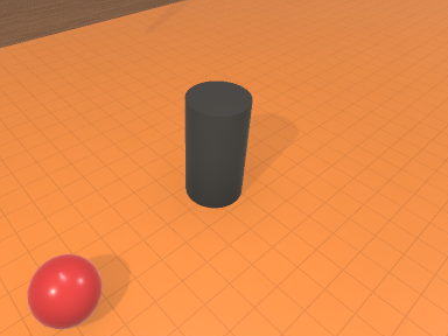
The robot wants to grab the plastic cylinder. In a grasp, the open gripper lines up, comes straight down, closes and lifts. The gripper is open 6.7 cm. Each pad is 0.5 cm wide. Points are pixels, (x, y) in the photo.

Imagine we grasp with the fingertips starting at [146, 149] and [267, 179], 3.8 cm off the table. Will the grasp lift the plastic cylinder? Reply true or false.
false
